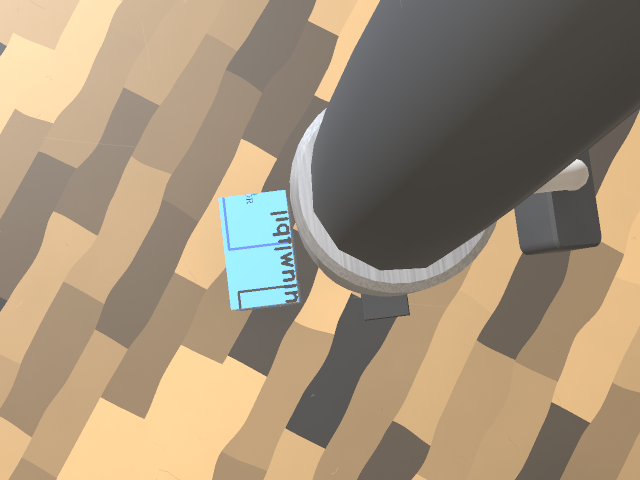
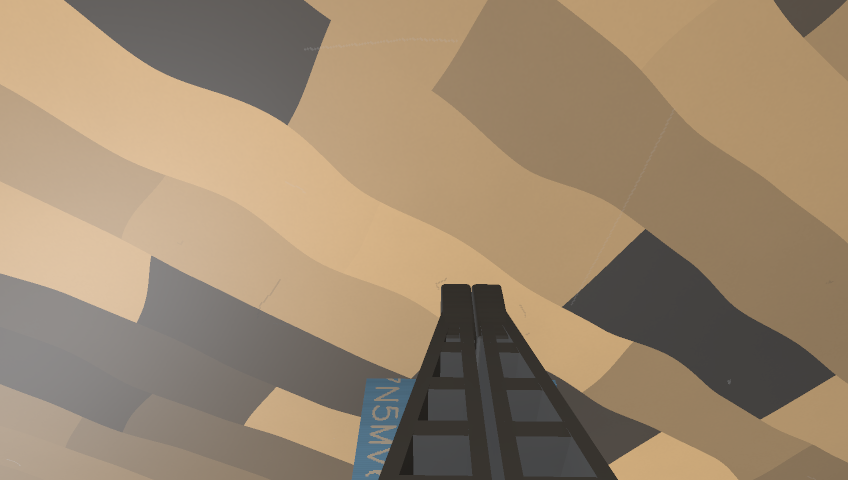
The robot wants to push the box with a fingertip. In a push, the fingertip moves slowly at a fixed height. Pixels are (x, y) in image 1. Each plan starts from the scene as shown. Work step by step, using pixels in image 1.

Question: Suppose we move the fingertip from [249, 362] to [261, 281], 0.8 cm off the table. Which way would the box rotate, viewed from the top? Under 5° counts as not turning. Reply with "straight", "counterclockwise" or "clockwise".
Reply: Center of mass: [262, 253]
The line of the push goes through the center of mass.
That leaves almost no lever to turn it.
Answer: straight

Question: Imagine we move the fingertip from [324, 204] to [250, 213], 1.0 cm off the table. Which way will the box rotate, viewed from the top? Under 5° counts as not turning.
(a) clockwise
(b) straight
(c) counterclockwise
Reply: Center of mass: [262, 253]
Looking along the push, its line passes 2.6 cm right of the center of mass.
Pushing on the right turns it counterclockwise.
Answer: c
